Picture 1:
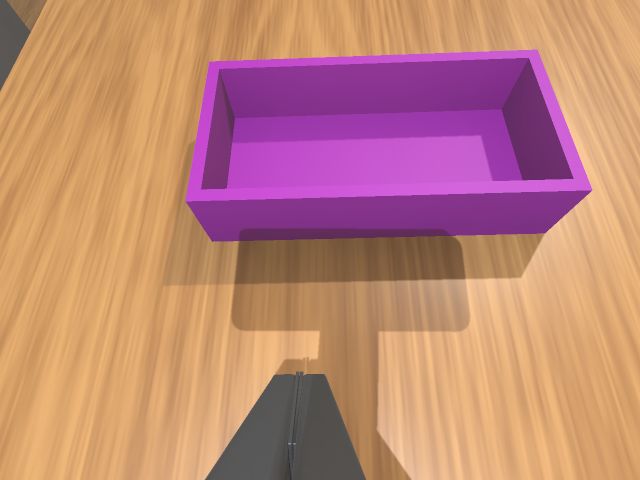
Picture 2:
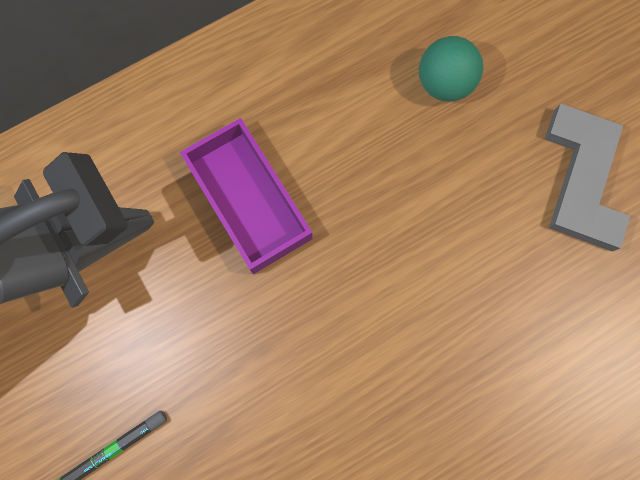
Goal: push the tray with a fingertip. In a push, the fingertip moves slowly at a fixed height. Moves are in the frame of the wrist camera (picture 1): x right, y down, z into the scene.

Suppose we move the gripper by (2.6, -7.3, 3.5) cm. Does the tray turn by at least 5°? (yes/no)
no
